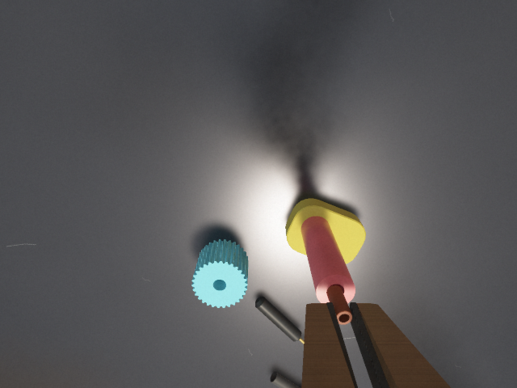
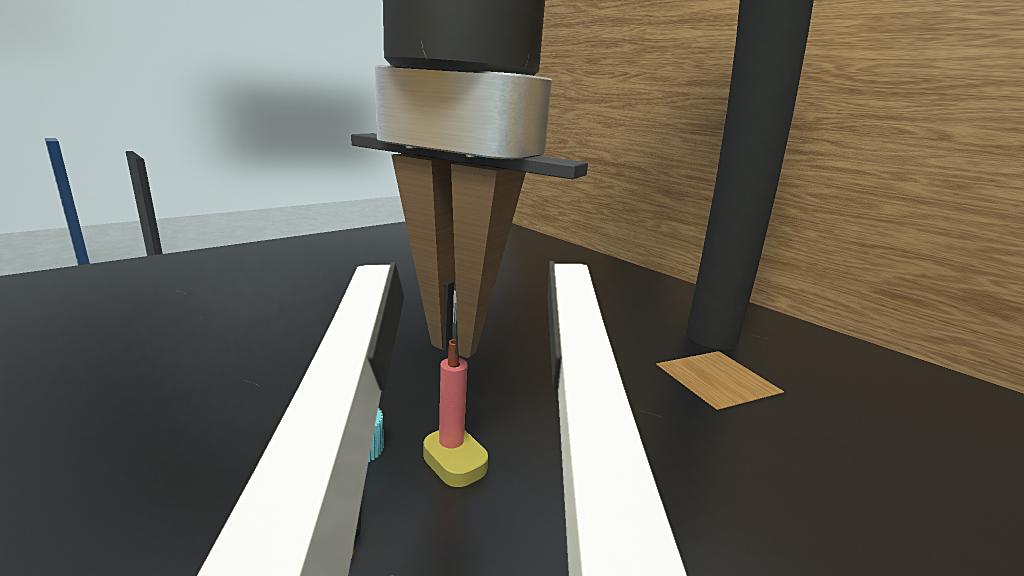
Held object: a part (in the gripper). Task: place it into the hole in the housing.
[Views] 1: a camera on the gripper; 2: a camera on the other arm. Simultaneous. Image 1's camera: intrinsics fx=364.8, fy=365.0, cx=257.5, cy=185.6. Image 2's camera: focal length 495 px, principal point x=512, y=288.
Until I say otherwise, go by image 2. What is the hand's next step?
Swing the part's tail end 3 deg further from the camera, pivoting on its leading end. Move the part 1 mm to the right. Then guide it straight in.
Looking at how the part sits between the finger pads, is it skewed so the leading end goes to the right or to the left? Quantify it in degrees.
3 deg left
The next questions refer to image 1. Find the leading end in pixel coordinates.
x=334, y=291
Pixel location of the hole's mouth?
x=335, y=291
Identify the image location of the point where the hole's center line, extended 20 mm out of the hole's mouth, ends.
x=347, y=327
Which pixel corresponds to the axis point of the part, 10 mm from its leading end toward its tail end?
x=340, y=309
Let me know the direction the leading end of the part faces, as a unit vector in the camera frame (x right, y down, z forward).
[-0.05, -0.37, 0.93]
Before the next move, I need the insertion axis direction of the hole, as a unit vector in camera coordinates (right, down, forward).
[0.00, -0.34, 0.94]
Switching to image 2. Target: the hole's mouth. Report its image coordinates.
x=454, y=364
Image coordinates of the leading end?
x=453, y=363
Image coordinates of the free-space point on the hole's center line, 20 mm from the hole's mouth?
x=455, y=333
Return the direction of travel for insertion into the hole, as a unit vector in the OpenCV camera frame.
[-0.07, 0.93, 0.37]
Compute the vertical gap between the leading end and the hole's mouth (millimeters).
0
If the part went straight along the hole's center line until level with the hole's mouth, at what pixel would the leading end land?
x=453, y=363
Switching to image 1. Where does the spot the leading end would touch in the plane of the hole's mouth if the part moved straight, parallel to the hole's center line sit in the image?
x=334, y=291
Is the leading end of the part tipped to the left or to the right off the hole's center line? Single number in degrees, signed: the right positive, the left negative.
-2
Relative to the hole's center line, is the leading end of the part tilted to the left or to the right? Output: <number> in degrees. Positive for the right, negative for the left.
-2
